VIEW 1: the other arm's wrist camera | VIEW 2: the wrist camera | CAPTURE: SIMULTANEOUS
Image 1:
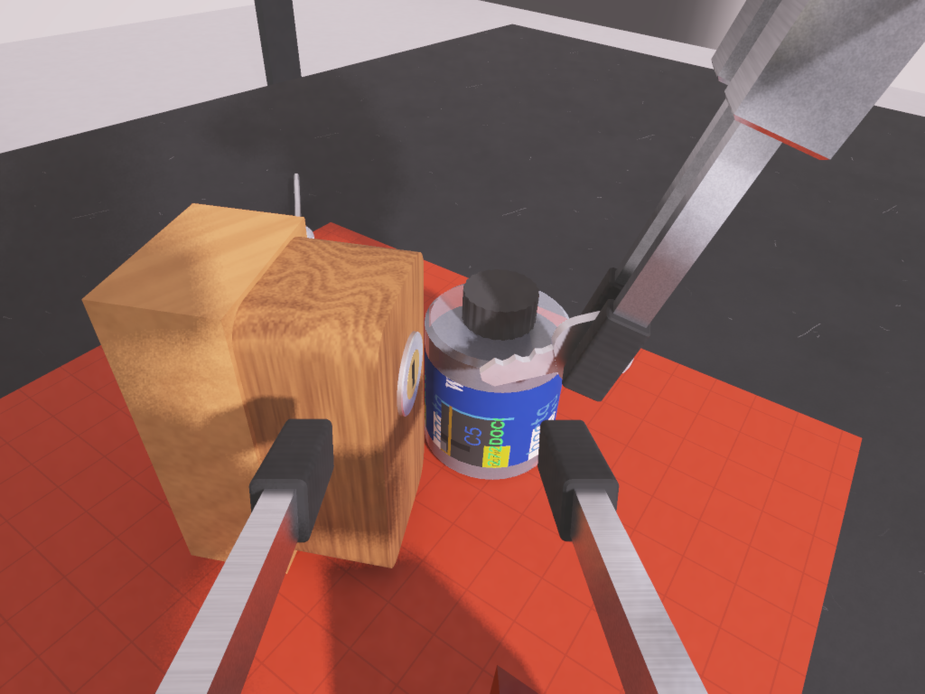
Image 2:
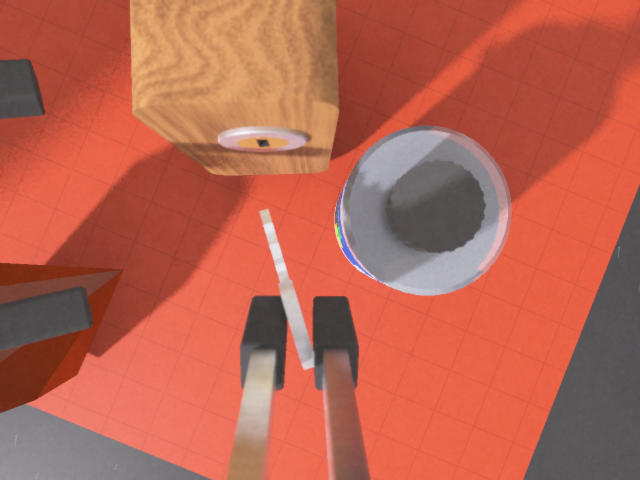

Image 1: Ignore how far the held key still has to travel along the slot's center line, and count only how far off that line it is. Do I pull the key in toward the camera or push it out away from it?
Push it out away from the camera, 2.5 mm.

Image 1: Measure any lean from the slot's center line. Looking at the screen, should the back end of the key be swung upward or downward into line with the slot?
downward

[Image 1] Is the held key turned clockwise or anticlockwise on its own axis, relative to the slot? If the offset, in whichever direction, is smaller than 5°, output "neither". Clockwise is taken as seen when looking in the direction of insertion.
neither

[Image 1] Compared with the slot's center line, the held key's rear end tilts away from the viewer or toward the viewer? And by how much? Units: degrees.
away, 2°

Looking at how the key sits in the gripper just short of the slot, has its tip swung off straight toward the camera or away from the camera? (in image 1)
Its tip has swung 2° toward the camera.

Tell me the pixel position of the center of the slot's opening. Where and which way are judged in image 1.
(413, 374)

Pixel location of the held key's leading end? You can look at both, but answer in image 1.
(480, 374)

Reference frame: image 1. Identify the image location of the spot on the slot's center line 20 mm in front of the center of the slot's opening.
(481, 384)

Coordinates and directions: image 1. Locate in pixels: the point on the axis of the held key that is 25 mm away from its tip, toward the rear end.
(567, 354)

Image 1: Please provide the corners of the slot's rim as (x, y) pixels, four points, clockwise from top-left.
(414, 358), (414, 382), (412, 389), (411, 365)

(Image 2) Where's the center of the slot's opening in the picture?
(263, 143)

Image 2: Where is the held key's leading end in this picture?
(264, 211)

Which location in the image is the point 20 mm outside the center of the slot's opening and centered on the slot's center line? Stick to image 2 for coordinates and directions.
(265, 213)

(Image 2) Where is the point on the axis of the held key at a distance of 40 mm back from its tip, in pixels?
(307, 354)

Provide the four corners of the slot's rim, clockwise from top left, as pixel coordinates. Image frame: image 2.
(255, 139), (267, 139), (270, 146), (259, 146)

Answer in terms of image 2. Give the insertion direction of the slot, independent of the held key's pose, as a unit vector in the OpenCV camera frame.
[-0.03, -1.00, 0.02]

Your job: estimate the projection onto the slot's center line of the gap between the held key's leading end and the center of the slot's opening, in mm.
19.7 mm

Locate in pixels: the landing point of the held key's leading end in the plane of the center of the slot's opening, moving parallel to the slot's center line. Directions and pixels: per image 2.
(262, 140)

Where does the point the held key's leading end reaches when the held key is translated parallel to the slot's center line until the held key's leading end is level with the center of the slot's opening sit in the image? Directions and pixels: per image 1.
(413, 364)

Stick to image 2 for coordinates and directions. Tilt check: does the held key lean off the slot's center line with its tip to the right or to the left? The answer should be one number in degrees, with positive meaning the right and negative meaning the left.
-14
